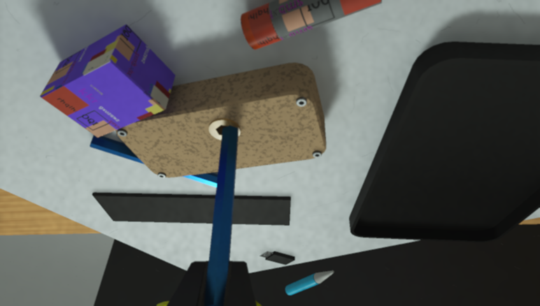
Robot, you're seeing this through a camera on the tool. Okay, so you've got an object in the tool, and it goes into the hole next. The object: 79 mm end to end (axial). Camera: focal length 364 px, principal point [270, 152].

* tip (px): [230, 130]
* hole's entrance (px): [224, 130]
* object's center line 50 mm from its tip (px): [222, 229]
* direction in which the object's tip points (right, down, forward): [0.00, -0.79, 0.61]
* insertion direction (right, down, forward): [0.04, -0.80, 0.60]
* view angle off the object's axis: 49 degrees
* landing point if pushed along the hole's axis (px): [230, 129]
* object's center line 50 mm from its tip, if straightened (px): [217, 229]
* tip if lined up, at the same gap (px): [224, 131]
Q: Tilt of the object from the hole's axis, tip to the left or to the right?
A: left
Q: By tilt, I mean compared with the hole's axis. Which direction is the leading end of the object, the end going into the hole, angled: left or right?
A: left
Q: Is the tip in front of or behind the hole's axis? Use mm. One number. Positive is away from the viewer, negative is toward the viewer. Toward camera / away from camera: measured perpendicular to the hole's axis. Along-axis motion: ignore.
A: -1.4
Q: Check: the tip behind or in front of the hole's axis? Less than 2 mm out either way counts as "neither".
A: neither
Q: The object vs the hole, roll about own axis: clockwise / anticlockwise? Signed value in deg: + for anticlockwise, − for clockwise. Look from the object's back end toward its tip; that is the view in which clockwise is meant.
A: -16
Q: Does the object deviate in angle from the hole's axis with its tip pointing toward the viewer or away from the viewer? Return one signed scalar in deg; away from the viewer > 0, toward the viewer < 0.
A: 1
